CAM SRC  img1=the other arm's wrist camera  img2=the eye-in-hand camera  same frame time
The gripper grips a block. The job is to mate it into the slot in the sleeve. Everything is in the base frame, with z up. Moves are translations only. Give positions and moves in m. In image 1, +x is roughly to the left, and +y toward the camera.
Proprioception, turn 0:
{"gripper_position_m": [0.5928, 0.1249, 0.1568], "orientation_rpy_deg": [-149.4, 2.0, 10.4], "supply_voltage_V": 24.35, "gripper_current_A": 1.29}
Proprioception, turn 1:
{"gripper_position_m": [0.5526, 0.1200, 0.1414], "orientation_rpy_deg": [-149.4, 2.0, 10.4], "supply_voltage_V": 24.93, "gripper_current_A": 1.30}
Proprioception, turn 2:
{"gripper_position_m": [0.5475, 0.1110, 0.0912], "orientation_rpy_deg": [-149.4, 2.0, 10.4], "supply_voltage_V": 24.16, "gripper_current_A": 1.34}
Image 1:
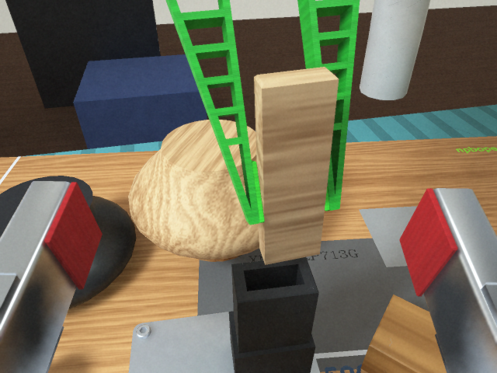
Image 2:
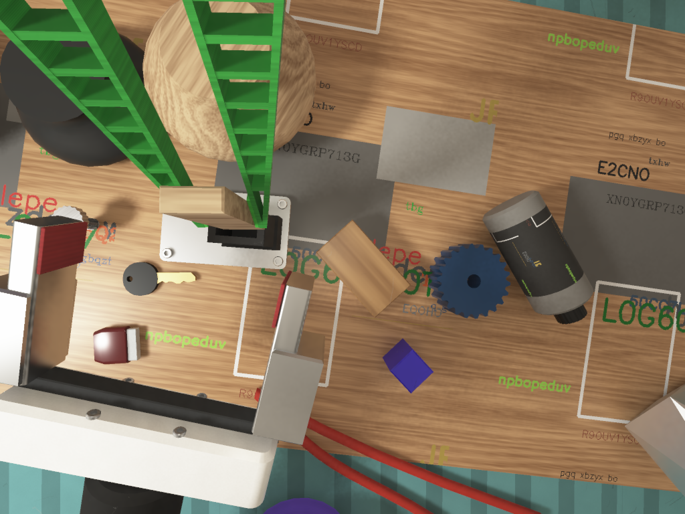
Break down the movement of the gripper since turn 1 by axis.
[-0.0051, -0.0090, -0.0502]
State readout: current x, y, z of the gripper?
[0.5475, 0.1110, 0.0912]
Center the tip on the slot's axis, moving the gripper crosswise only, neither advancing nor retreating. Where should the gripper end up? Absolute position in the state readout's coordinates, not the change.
[0.5532, 0.1148, 0.0912]
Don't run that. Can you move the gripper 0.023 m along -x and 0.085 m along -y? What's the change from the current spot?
[-0.0230, -0.0850, 0.0000]
